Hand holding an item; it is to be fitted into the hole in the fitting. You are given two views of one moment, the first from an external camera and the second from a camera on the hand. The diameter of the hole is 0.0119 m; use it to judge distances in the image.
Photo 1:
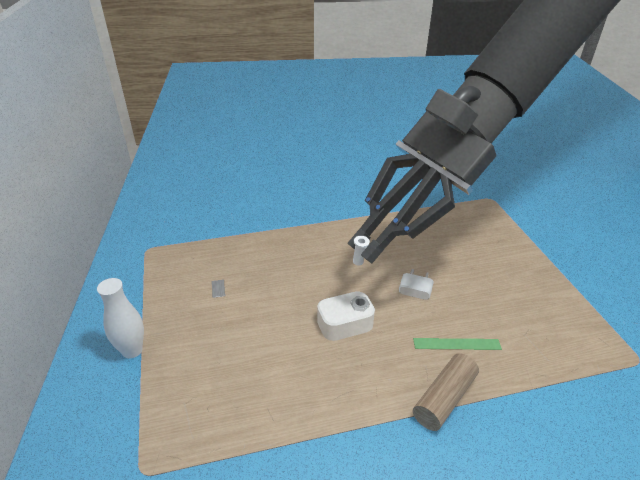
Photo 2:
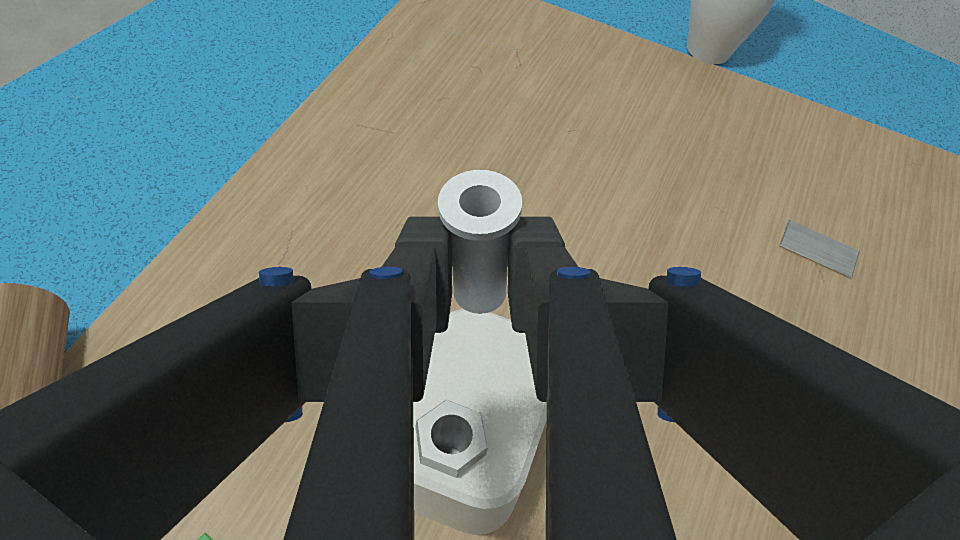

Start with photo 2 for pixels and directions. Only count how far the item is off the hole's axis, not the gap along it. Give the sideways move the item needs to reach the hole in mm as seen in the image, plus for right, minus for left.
-1 mm
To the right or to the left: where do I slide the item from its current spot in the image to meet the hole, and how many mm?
To the left, 1 mm
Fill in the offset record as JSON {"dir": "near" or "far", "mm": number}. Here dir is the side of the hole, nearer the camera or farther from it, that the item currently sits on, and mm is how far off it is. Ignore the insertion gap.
{"dir": "far", "mm": 7}
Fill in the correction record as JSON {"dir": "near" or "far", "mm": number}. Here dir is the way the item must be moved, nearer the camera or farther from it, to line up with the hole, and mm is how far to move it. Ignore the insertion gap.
{"dir": "near", "mm": 7}
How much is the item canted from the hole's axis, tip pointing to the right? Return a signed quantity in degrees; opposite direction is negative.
6
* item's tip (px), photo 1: x=358, y=261
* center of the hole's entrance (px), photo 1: x=360, y=302
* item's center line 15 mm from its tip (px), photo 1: x=360, y=251
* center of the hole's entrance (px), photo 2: x=451, y=434
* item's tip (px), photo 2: x=479, y=291
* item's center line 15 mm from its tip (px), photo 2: x=479, y=249
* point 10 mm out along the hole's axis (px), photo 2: x=454, y=419
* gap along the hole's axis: 64 mm
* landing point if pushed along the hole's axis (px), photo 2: x=458, y=413
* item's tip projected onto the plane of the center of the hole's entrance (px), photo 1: x=355, y=303
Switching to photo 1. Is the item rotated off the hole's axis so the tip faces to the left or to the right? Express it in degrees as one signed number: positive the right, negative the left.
-4
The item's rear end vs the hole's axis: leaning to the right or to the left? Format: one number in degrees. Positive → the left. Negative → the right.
-4
